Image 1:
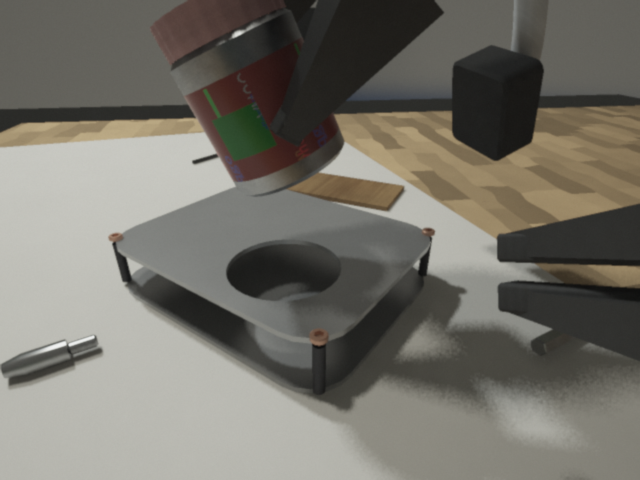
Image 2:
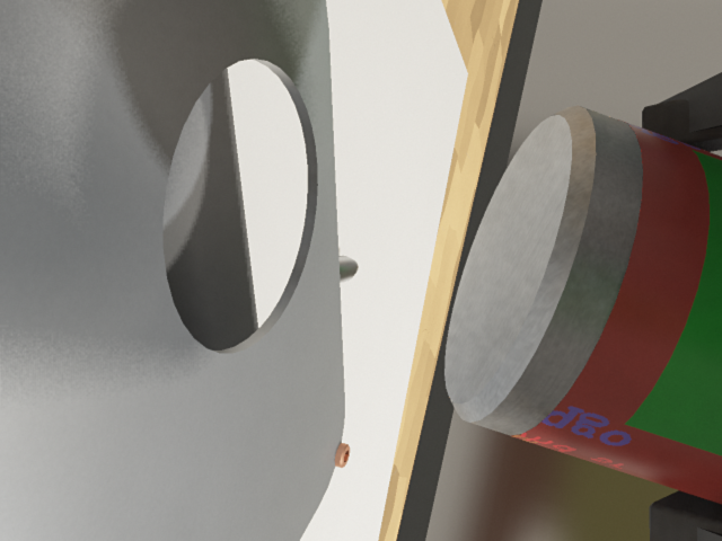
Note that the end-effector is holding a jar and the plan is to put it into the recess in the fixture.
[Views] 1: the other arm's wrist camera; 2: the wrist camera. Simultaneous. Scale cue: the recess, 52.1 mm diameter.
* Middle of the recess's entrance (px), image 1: [284, 266]
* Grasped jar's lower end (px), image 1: [292, 168]
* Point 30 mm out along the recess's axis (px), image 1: [281, 205]
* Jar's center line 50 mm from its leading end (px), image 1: [232, 45]
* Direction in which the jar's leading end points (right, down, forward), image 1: [0.40, 0.80, 0.45]
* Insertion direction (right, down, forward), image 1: [0.00, 0.88, 0.47]
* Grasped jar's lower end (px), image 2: [498, 259]
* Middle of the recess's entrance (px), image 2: [256, 211]
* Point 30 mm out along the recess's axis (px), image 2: [415, 234]
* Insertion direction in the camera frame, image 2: [-0.93, -0.16, 0.32]
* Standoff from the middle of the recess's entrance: 44.9 mm
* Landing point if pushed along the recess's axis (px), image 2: [235, 219]
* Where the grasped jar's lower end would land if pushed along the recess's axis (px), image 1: [295, 261]
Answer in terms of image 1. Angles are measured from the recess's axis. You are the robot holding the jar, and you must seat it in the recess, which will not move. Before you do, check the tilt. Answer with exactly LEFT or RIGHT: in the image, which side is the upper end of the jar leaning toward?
LEFT
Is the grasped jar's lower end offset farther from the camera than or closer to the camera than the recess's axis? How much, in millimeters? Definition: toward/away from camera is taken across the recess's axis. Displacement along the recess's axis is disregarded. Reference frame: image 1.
Farther, 4.2 mm
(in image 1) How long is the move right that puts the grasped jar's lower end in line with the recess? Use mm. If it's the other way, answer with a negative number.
-5.3
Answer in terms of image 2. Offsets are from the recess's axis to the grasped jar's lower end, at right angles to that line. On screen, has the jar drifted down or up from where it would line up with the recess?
Down
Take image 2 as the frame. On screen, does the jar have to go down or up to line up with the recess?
Up
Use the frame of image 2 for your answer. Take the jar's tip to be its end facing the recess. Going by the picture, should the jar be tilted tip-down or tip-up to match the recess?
tip-down
